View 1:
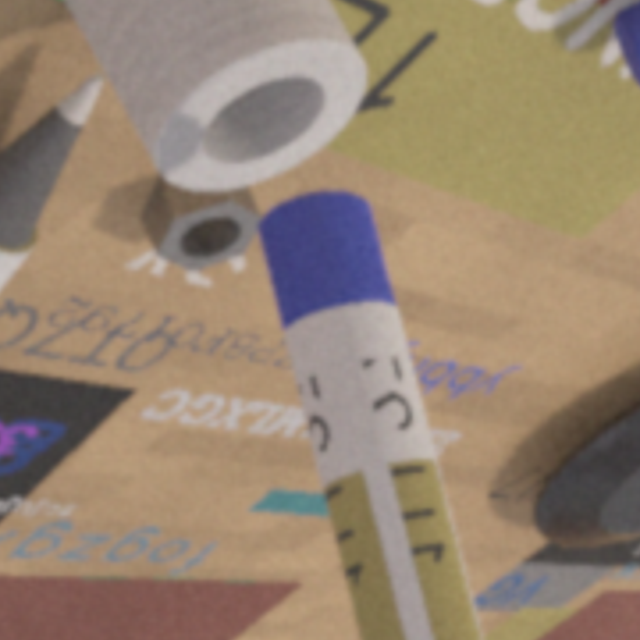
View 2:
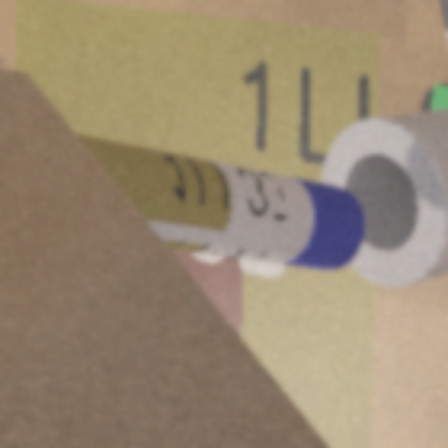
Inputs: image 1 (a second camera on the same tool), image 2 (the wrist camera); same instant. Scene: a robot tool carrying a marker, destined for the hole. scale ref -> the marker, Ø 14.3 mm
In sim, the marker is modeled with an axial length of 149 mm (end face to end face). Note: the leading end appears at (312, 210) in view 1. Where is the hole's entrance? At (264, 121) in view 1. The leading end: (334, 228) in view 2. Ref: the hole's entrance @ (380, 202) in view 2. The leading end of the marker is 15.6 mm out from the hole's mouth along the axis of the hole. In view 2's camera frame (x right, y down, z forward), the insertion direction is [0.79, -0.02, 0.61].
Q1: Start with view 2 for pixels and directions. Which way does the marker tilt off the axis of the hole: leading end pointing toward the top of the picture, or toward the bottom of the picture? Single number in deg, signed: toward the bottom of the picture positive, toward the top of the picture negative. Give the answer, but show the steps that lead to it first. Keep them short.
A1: Leading end at (334, 228)
30 mm back along its center line: (217, 208)
If it were straight, that would be at (202, 254)
The difference has a component of 42.0 px toward the top of the picture
At about 6.52 px/mm, that's 42.0 / 6.52 = 6.4 mm
Its tail end leans asin(6.4 / 30) = 12° that way, so its leading end points toward the bottom of the picture
Final answer: +12
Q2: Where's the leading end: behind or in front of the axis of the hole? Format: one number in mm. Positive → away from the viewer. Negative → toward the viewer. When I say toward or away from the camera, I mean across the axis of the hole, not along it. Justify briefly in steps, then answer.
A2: View 2: leading end at (334, 228), hole at (380, 202)
View 1: leading end at (312, 210), hole at (264, 121)
Let g be the gap along the axis, d the offset away from view 2's camera, and s the offset downward in view 2
s ≈ 2.9 mm
In view 2 it looks 8.5 mm out along the axis: 0.68 g + 0.74 d - 0.01 s = 8.5
In view 1 it looks -0.3 mm across the axis (right is positive): 0.77 d + 0.64 s = -0.3
Solving: g = 15.6 mm, d = -2.8 mm
Final answer: -2.8
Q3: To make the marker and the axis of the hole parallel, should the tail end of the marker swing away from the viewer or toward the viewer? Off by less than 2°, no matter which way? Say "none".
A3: Away
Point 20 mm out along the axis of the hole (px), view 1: (337, 249)
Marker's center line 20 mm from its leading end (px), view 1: (351, 362)
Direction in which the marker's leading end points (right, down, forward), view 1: [-0.26, -0.96, 0.09]
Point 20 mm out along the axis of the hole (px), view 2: (301, 217)
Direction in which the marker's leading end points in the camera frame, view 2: [0.71, 0.23, 0.66]
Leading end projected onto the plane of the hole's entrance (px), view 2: (395, 216)
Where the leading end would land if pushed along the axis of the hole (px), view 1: (254, 108)
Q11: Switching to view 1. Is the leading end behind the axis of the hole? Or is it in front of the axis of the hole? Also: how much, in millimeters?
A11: 4.0 mm in front
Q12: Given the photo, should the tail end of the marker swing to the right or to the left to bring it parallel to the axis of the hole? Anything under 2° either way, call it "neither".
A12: Right
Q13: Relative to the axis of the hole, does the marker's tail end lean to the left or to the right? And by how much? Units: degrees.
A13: 15° left
